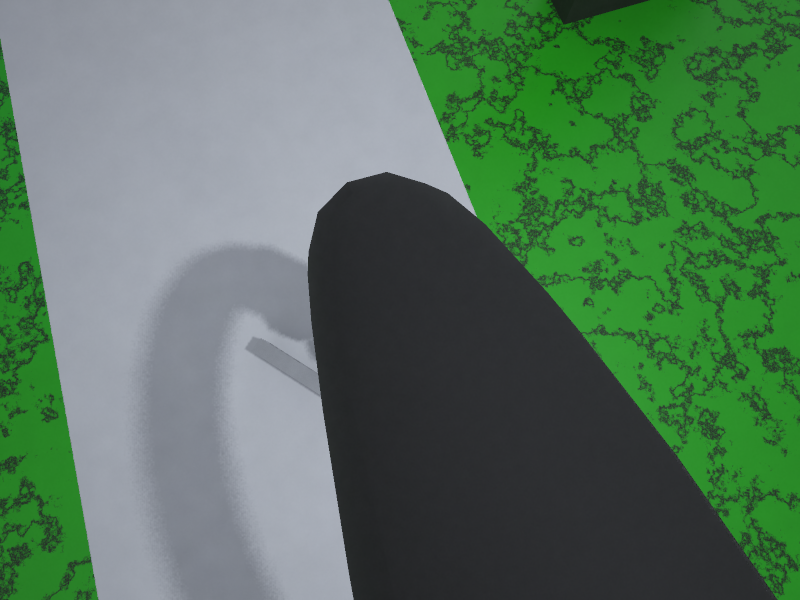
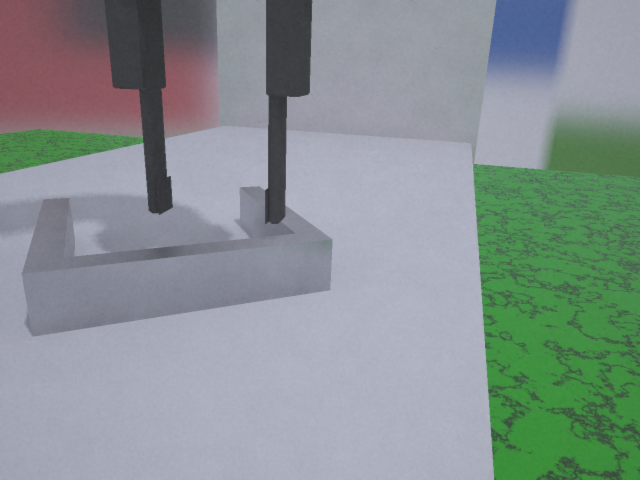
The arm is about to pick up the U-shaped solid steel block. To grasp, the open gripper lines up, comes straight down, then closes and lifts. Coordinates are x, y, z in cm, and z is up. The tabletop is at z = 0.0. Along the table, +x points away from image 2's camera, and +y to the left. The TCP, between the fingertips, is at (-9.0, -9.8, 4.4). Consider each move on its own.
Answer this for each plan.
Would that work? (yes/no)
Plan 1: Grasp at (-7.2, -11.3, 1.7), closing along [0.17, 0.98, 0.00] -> no
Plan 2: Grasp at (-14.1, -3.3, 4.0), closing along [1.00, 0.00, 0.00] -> no
